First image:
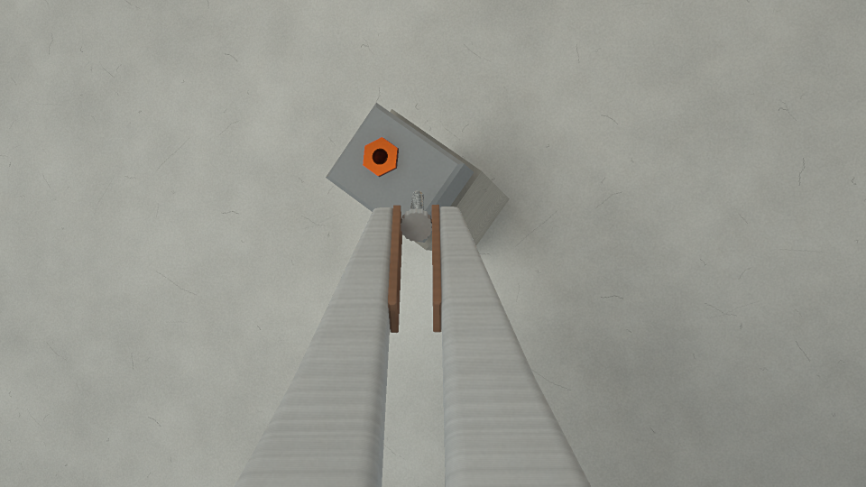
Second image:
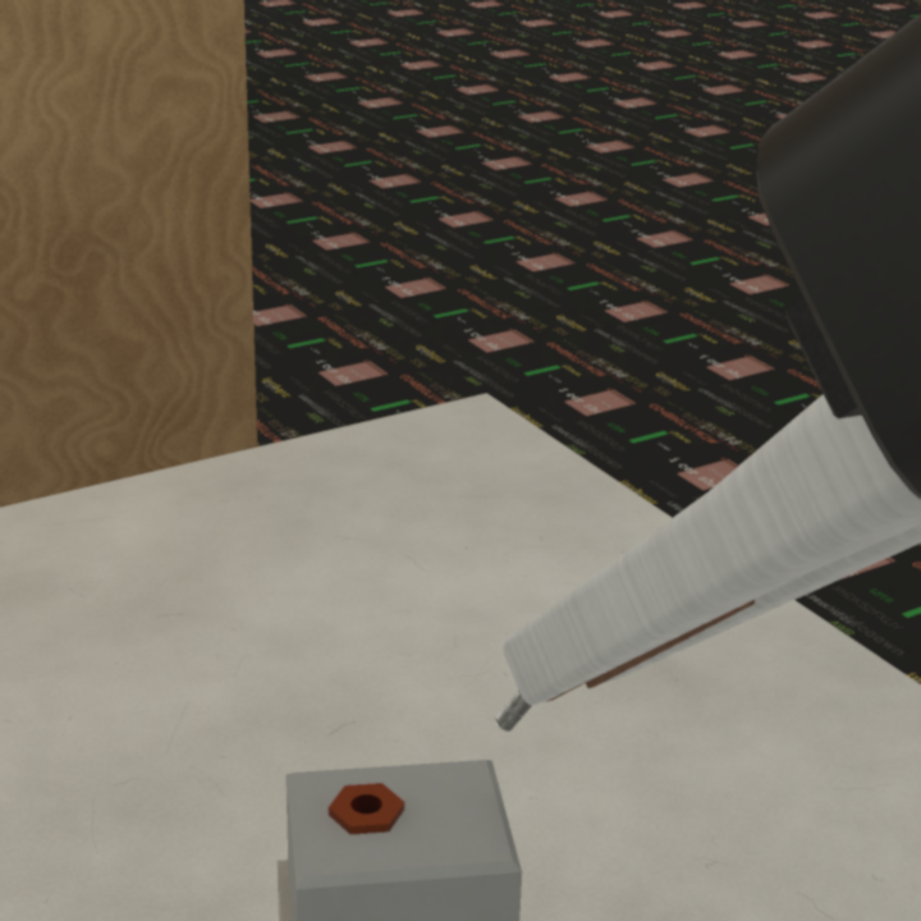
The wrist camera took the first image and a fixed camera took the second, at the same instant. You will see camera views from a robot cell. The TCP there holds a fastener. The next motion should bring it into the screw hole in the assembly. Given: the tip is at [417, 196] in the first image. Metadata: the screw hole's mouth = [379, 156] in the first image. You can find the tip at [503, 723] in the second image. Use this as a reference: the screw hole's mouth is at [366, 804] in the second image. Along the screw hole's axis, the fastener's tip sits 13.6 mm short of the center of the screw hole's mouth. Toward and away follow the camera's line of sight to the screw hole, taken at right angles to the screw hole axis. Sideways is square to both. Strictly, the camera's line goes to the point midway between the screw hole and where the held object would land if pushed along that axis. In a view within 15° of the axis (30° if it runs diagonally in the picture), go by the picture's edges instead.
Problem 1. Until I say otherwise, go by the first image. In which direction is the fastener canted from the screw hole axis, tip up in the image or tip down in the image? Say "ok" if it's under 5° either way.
up

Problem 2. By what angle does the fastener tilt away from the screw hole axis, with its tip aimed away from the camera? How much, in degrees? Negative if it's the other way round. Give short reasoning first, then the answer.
Tip at [417, 196]
10 mm back along its center line: [417, 211]
If it were straight, that would be at [407, 191]
The difference has a component of 16.2 px towards the camera
At about 4.18 px/mm, that's 16.2 / 4.18 = 3.9 mm
Its rear end leans asin(3.9 / 10) = 23° that way, so its tip points away from the camera
Final answer: 23

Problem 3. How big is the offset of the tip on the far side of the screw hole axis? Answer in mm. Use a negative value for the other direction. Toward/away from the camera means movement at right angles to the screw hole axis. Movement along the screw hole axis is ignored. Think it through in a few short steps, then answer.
The first image: tip at [417, 196], screw hole at [379, 156]
The second image: tip at [503, 723], screw hole at [366, 804]
Let g be the gap along the axis, d the offset away from the first image's camera, and s the offset downward in the first image
s ≈ 4.6 mm
In the first image it looks -12.7 mm out along the axis: 0.33 g + 0.94 d - 0.04 s = -12.7
In the second image it looks 10.6 mm out along the axis: 0.79 g - 0.15 d - 0.59 s = 10.6
Solving: g = 13.4 mm, d = -18.0 mm
Final answer: -18.0

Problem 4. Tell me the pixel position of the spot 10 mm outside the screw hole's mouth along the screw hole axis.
[368, 150]

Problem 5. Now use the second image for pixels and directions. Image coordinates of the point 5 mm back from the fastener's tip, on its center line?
[521, 701]

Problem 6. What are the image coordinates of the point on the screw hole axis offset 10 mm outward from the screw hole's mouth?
[366, 745]

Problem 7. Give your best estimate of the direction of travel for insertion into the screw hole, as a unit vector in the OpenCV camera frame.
[-0.02, 0.89, 0.45]

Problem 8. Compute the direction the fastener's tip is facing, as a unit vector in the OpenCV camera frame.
[-0.49, 0.67, 0.56]

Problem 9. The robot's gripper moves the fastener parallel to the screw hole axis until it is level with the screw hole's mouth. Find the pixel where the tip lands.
[499, 803]

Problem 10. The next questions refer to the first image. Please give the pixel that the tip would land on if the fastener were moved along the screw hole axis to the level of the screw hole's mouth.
[429, 201]
